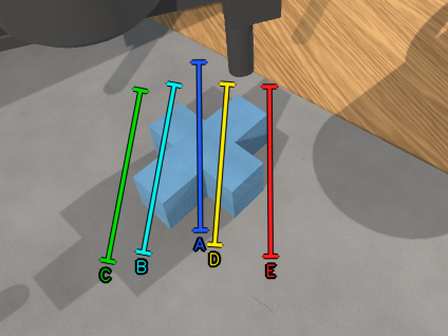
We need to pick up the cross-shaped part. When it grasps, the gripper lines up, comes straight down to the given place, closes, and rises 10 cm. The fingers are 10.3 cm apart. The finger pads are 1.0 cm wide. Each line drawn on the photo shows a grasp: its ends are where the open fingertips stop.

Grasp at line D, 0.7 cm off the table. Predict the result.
It's held firmly, and lifts cleanly.
